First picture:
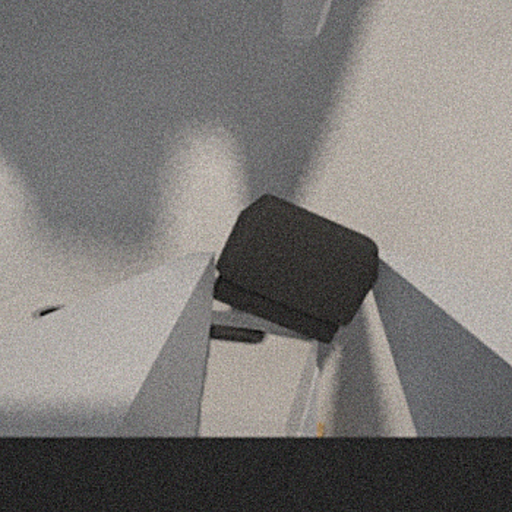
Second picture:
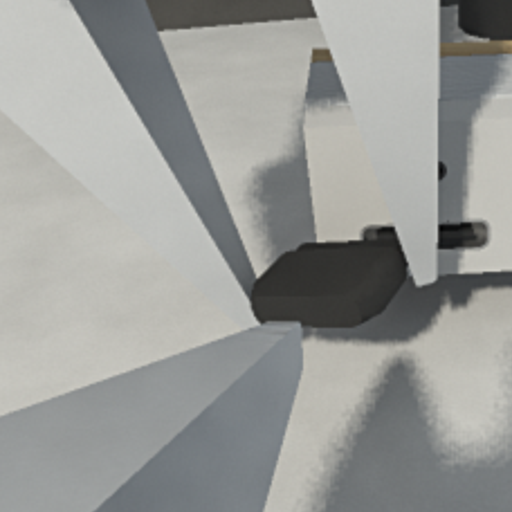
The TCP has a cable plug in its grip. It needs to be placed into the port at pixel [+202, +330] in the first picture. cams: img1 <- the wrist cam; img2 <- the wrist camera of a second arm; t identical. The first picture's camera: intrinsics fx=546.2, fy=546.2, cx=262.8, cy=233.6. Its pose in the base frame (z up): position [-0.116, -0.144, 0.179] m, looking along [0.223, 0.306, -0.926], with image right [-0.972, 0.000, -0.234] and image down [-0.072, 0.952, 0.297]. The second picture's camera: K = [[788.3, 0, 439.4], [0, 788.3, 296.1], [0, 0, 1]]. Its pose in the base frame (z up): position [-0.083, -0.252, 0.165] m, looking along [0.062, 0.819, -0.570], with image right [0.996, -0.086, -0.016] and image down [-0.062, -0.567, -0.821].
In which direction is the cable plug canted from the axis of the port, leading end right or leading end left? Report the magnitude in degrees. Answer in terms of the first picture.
Left, 24.0°

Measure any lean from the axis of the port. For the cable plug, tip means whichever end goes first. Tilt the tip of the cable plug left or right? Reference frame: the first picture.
Right

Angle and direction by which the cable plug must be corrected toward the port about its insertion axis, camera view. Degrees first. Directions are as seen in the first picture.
13.5° clockwise

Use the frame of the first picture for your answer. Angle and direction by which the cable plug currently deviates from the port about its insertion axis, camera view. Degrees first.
13.5° counterclockwise

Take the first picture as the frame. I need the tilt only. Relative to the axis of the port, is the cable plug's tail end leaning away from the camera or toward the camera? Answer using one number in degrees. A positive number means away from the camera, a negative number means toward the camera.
-7.5

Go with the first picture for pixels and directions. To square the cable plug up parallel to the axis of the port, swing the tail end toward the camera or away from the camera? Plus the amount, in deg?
Away, 7.5°

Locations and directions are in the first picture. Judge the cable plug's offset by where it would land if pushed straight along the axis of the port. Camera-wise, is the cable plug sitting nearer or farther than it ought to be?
nearer

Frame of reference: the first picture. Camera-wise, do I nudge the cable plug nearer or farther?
farther

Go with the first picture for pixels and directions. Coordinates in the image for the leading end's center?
(271, 315)

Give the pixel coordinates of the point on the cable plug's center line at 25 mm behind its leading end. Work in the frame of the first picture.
(319, 226)

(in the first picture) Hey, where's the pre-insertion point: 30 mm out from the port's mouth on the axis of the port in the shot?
(198, 213)

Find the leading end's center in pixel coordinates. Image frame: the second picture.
(355, 252)

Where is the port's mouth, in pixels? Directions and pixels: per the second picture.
(425, 237)

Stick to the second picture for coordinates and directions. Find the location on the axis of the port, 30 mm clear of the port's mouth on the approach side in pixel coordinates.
(435, 306)

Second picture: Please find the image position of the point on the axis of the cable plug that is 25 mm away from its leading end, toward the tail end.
(306, 309)

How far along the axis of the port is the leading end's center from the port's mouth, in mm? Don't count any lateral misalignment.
6.5 mm

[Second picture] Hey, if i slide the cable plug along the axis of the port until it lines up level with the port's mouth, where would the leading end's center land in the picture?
(355, 238)

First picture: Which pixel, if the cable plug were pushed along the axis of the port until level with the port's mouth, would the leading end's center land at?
(271, 340)
